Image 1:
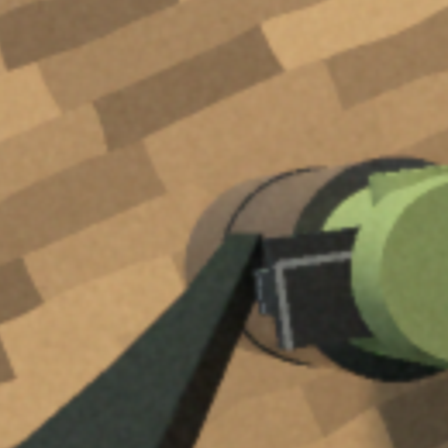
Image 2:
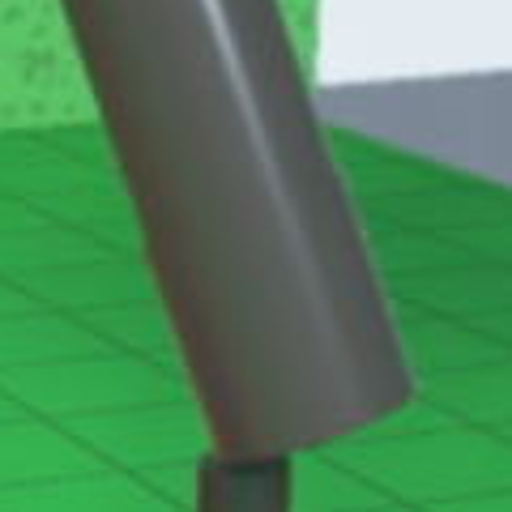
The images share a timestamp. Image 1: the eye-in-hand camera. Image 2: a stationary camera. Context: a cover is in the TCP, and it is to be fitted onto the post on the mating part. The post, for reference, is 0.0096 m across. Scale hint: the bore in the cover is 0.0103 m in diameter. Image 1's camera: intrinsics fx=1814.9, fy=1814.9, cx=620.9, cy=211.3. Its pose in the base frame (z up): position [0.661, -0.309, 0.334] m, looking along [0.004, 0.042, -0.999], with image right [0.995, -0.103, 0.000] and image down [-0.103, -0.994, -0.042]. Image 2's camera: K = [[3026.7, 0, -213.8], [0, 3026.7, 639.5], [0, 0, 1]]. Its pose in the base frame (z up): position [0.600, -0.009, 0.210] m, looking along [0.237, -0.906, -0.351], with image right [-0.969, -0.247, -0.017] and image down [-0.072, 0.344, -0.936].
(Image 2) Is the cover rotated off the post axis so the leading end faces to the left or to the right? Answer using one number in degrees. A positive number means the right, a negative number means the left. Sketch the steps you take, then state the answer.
Leading end at (317, 425)
30 mm back along its center line: (217, 140)
If it were straight, that would be at (331, 125)
The difference has a component of 113.5 px to the left
At about 10.45 px/mm, that's 113.5 / 10.45 = 10.9 mm
Its rear end leans asin(10.9 / 30) = 21° that way, so its leading end points to the right
=> 21
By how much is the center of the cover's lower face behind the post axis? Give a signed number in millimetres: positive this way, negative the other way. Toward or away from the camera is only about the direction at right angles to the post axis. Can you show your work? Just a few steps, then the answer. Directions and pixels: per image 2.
Leading end at (317, 425), post at (245, 461)
Gap along the axis ≈ 4.4 mm
Pushed straight on, it lands at (315, 467)
Its miss has a component of 4.0 px toward the viewer
Scale that way ≈ 2.94 px/mm
Offset = 4.0 / 2.94 = 1.4 mm
=> -1.4
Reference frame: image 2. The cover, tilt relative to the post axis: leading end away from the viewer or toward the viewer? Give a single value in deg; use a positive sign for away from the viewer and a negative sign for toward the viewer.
-5
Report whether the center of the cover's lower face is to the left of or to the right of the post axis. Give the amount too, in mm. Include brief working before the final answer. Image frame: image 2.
Leading end at (317, 425), post at (245, 461)
Gap along the axis ≈ 4.4 mm
Pushed straight on, it lands at (315, 467)
Its miss has a component of 70.5 px to the right
Scale that way ≈ 10.08 px/mm
Offset = 70.5 / 10.08 = 7.0 mm
=> right, 7.0 mm
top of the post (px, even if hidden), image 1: (342, 266)
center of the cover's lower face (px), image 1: (275, 265)
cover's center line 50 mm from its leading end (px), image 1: (383, 268)
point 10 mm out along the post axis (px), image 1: (328, 264)
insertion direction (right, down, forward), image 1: [0.00, 0.04, 1.00]
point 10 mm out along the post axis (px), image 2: (249, 365)
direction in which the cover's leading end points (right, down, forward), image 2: [0.36, 0.91, 0.19]
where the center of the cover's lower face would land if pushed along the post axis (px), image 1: (282, 266)
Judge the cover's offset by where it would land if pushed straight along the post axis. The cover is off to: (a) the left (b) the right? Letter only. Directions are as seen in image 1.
a
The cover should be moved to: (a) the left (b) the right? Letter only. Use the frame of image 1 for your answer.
b
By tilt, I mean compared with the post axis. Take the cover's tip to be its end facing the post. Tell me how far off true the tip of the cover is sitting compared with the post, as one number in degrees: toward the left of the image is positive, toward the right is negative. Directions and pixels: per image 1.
22°
